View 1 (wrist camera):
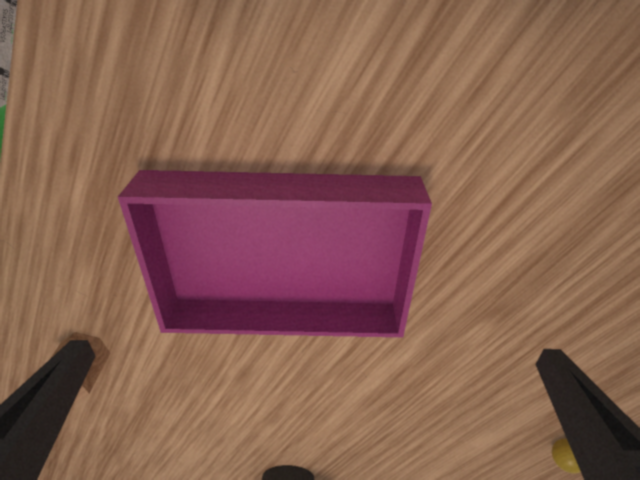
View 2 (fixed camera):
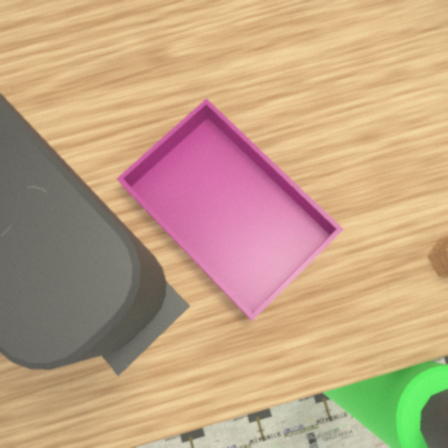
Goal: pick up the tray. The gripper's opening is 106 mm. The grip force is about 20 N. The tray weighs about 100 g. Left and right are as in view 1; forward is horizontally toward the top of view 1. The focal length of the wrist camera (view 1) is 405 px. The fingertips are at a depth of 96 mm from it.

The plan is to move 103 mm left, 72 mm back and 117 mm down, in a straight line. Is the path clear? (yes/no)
yes

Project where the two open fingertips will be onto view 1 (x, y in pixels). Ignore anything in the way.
[49, 263] and [233, 267]
